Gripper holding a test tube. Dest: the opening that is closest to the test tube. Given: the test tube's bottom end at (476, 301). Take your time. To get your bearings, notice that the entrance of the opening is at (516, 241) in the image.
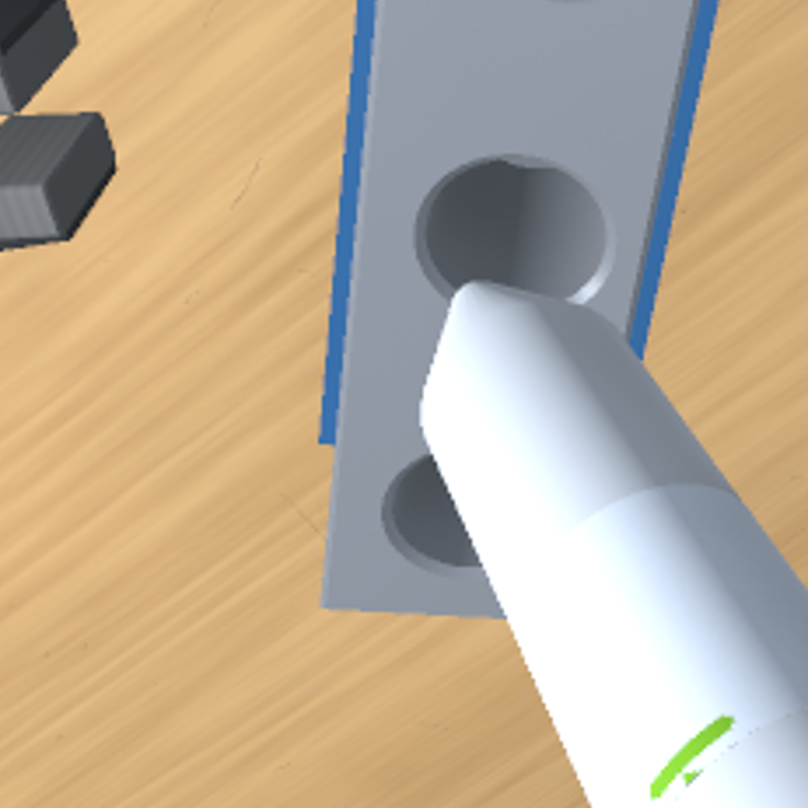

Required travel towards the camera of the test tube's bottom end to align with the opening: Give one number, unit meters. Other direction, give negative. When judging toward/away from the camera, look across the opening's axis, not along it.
-0.007
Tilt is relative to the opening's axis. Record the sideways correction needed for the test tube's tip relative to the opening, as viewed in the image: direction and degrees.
Right, 20°
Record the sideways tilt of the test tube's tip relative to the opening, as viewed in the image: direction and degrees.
Left, 20°
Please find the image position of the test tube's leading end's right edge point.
(500, 300)
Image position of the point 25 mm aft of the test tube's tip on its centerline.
(536, 403)
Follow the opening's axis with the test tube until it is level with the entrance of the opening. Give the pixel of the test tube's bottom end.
(495, 196)
